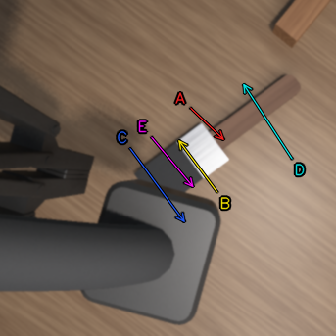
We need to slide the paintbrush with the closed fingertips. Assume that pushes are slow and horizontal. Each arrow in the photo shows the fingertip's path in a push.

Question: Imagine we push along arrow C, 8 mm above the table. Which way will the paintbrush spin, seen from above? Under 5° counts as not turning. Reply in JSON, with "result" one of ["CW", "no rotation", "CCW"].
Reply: {"result": "CCW"}

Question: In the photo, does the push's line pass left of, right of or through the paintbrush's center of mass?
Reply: Left of it

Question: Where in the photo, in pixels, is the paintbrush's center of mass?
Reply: [212, 144]

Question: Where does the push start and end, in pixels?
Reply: From [130, 148] to [184, 221]
